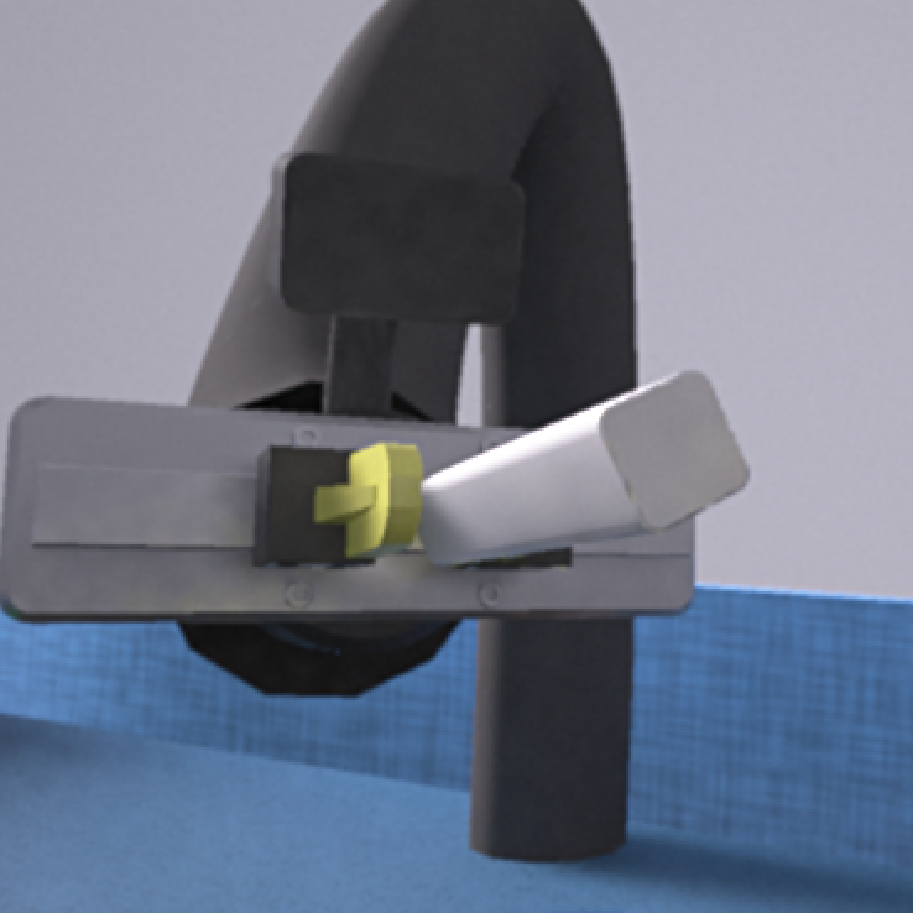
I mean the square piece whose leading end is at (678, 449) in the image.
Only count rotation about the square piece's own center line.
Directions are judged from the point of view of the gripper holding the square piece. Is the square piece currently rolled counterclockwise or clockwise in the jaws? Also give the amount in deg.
27 deg clockwise
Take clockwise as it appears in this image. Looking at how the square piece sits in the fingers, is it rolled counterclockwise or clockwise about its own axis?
counterclockwise
